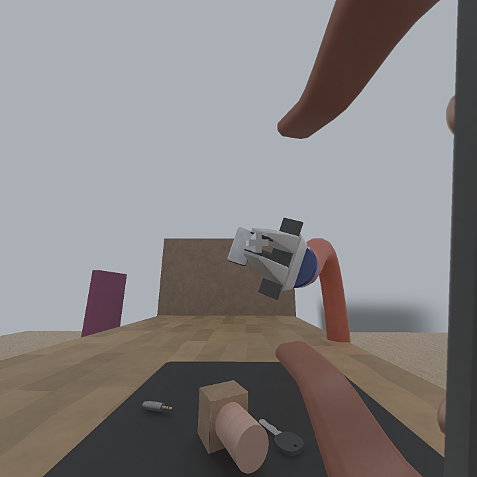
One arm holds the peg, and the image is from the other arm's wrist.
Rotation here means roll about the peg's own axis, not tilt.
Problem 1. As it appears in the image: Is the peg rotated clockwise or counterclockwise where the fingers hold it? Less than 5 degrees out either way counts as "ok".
counterclockwise

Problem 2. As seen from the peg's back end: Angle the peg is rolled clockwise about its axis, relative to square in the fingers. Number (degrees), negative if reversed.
19
